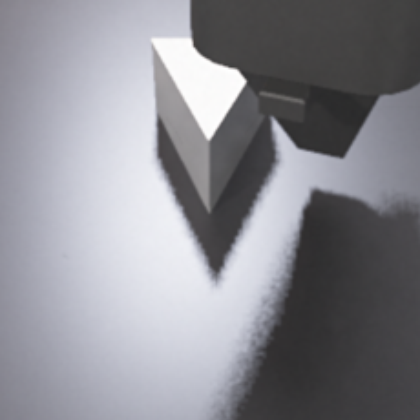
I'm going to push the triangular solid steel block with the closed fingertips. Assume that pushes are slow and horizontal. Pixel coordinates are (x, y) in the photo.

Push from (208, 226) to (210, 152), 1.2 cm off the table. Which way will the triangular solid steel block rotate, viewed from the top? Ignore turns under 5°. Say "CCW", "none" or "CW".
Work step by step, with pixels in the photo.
In the photo, it goes mostly up.
The center of mass is at (211, 105).
The push's line passes through the center of mass.
Pushing up, through the center of mass, slides it with almost no turn.
Answer: none
